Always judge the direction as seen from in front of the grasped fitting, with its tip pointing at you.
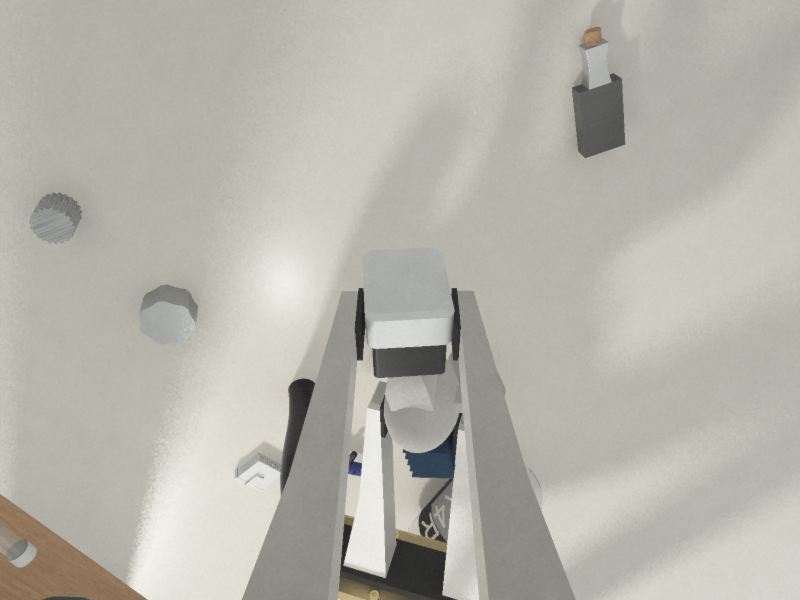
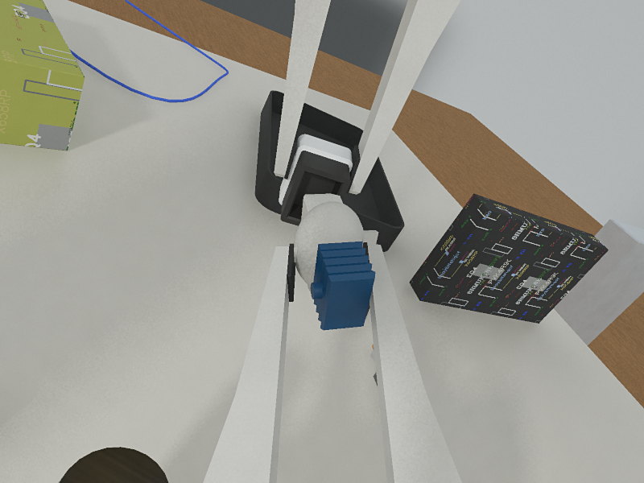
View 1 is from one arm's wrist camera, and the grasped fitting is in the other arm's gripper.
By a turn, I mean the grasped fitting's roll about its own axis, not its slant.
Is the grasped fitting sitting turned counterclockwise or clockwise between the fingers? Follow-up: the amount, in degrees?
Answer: Counterclockwise, 7°
